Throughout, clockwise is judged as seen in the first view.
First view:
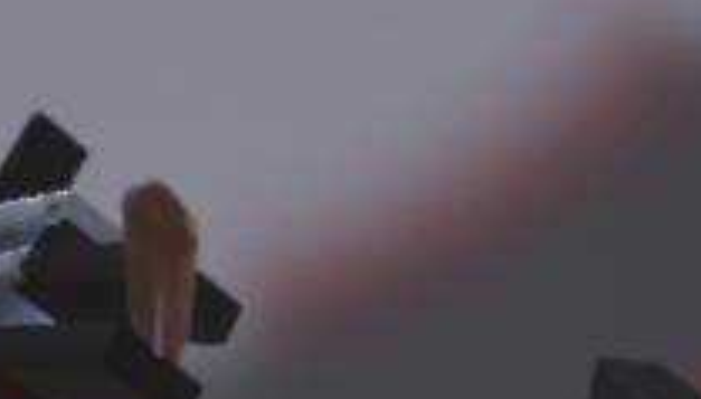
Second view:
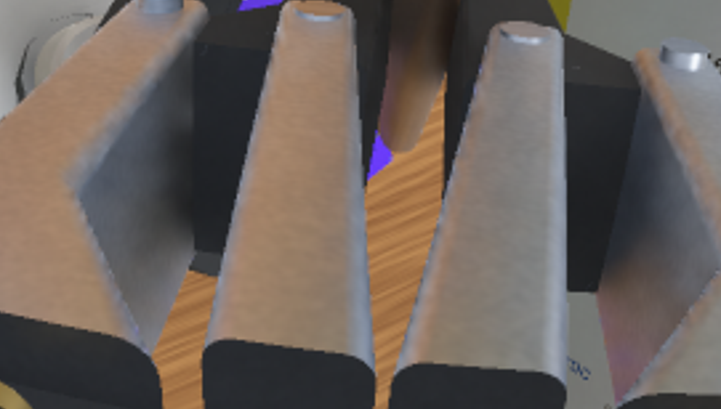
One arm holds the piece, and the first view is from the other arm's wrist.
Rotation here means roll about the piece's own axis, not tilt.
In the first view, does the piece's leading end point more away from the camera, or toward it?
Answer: Toward
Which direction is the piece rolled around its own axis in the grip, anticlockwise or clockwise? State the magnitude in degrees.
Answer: Clockwise, 29 degrees
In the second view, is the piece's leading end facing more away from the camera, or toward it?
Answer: Away
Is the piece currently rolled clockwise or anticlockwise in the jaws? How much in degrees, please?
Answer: Clockwise, 29 degrees
